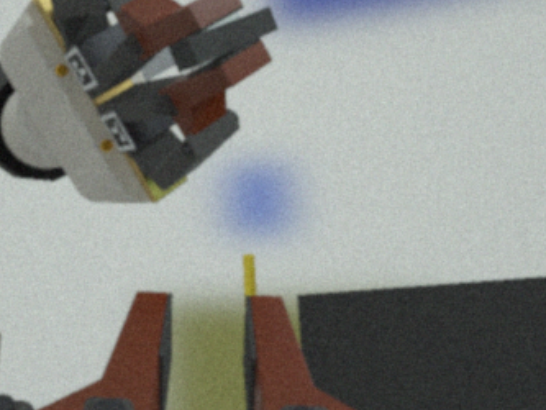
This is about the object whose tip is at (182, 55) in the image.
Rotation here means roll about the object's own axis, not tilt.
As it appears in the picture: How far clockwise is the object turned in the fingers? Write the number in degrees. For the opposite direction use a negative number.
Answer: 4
